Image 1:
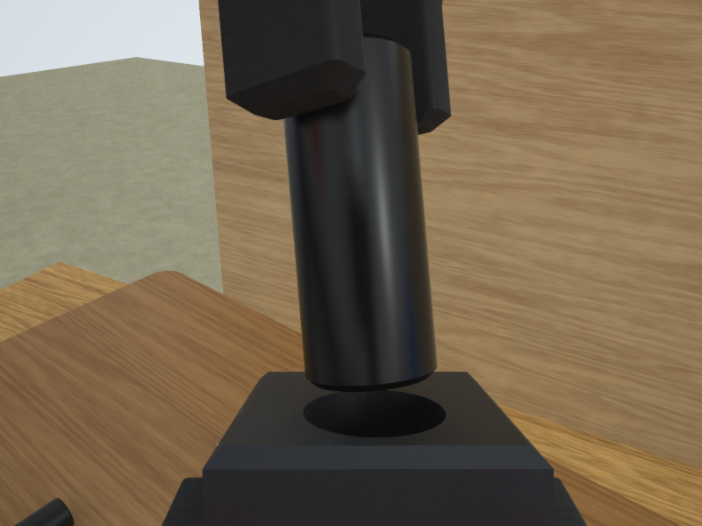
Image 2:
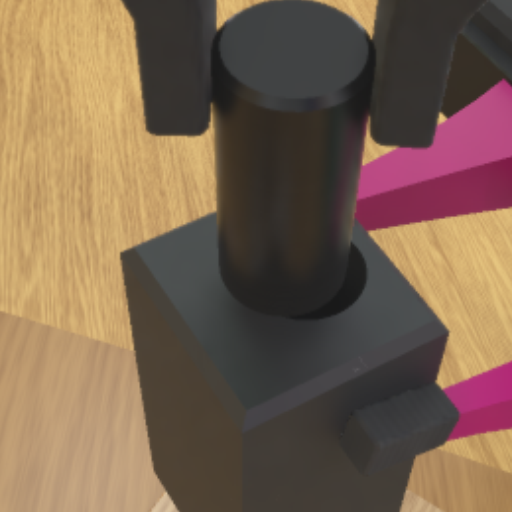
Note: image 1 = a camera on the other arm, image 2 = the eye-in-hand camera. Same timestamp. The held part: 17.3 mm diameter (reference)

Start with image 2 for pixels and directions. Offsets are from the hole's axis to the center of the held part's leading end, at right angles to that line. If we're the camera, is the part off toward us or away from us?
toward us

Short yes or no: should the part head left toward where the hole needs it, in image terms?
No

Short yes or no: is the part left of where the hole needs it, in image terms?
Yes

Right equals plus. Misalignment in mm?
-3.0 mm

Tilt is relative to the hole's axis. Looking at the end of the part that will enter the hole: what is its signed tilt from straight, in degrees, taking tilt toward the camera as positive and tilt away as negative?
-6°

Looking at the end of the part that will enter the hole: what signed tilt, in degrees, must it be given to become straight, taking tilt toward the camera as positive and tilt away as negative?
6°

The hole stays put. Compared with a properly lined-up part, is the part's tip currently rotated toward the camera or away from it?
The tip is rotated 6° away from the camera.
